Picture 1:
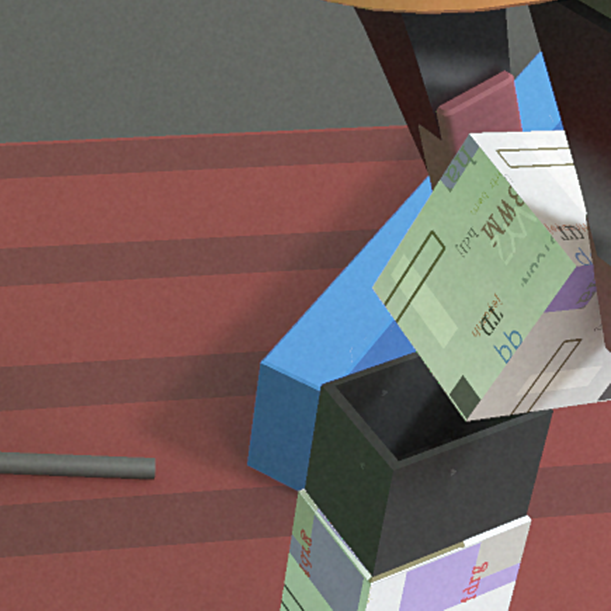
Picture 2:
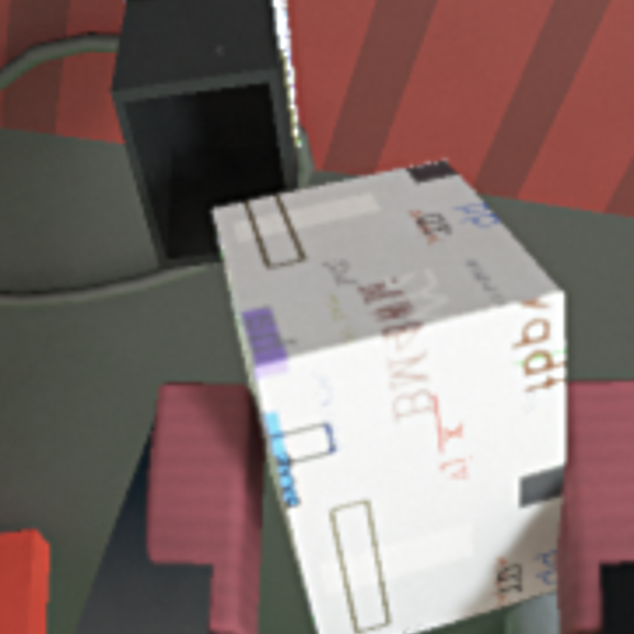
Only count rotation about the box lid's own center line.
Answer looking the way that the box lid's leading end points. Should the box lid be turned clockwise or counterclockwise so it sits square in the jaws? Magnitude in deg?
clockwise, 5°
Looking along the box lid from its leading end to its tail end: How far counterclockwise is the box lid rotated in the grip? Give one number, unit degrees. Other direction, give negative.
-5
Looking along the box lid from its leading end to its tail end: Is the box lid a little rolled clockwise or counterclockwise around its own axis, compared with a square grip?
clockwise
